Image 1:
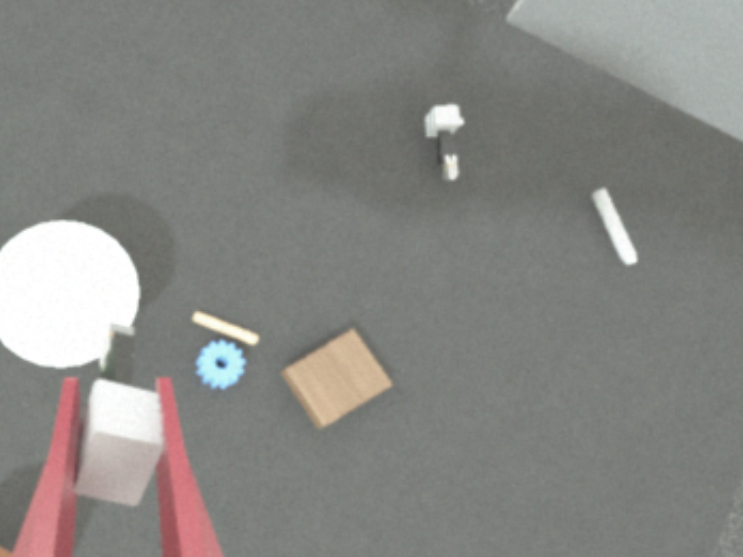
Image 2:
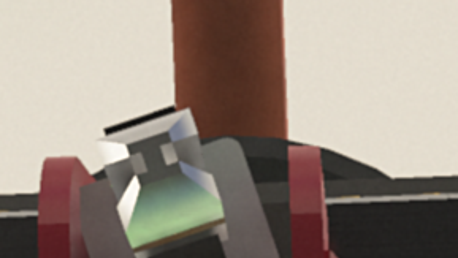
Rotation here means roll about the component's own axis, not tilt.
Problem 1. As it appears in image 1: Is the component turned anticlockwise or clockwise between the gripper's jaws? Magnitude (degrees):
clockwise, 17 degrees
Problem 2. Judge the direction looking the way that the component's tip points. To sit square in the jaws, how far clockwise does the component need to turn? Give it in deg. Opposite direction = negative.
-17
